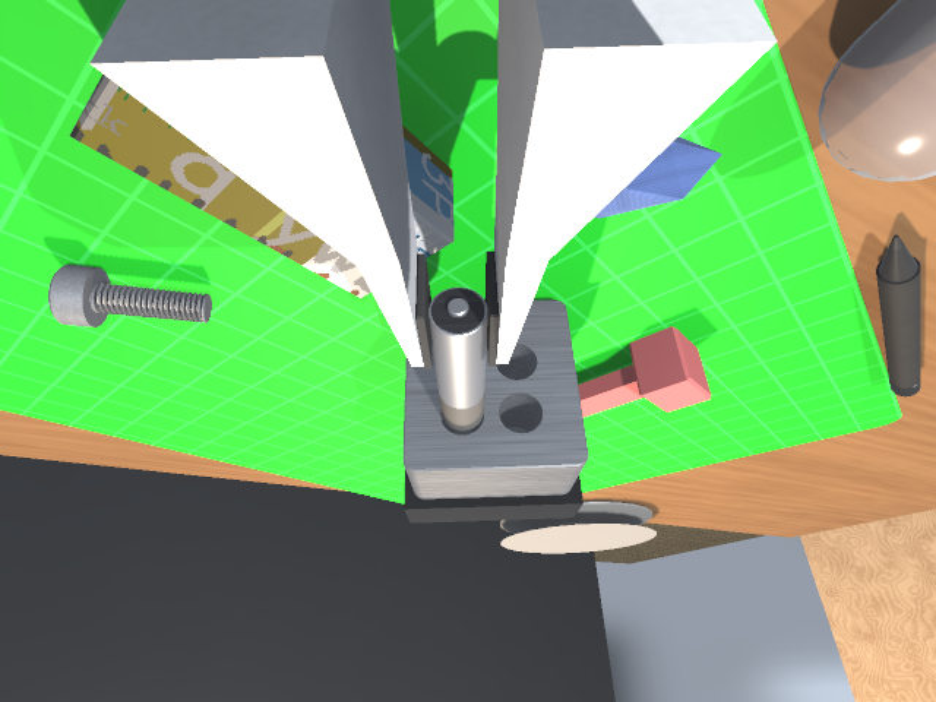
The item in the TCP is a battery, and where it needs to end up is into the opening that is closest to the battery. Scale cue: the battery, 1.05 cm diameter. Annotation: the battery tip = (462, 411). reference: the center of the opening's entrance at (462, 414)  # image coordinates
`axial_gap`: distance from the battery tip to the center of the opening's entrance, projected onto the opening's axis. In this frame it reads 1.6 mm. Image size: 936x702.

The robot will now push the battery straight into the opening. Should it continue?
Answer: Yes. It's lined up and straight, so push it straight in.
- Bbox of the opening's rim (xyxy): [440, 394, 484, 435]
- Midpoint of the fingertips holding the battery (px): (459, 336)
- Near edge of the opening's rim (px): (463, 435)
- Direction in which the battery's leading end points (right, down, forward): [0.01, 0.50, 0.86]
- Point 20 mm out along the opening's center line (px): (460, 377)
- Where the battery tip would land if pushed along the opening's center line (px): (462, 413)
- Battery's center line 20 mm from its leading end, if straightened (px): (460, 373)
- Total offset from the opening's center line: 0.2 mm
